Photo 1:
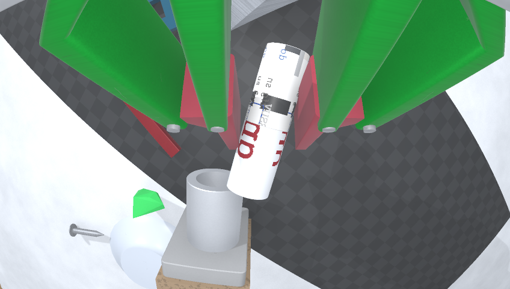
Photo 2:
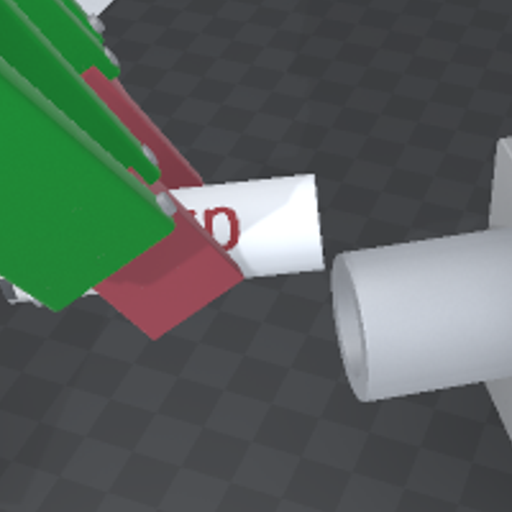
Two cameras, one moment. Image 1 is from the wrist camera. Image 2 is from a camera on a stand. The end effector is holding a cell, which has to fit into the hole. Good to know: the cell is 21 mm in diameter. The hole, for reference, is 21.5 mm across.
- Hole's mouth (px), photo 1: (215, 178)
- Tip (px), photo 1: (247, 190)
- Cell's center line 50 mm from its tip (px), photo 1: (276, 90)
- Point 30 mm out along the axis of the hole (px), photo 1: (218, 125)
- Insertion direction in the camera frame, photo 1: [-0.10, 0.96, 0.26]
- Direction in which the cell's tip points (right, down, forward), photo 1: [-0.27, 0.95, 0.16]
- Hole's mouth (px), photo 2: (349, 327)
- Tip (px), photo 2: (320, 221)
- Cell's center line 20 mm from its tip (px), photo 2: (230, 231)
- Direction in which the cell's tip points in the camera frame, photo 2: [0.99, -0.11, -0.04]
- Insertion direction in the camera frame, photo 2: [0.98, -0.13, 0.16]
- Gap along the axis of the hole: 2 mm
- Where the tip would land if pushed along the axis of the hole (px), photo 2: (329, 219)
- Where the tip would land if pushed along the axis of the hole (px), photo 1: (247, 194)

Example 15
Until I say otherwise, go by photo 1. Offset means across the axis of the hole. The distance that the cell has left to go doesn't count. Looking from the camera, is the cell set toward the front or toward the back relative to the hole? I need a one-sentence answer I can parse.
It is set toward the front.

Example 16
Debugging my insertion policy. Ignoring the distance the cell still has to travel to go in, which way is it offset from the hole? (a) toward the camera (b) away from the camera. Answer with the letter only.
a

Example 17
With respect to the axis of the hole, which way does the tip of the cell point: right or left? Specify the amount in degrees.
Left, 10°

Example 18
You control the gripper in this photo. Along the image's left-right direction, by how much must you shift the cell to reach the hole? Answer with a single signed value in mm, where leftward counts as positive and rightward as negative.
+17 mm

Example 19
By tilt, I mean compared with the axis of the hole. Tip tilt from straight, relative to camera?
5° toward the camera.

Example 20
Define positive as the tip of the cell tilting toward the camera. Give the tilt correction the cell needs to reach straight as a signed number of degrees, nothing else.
-5
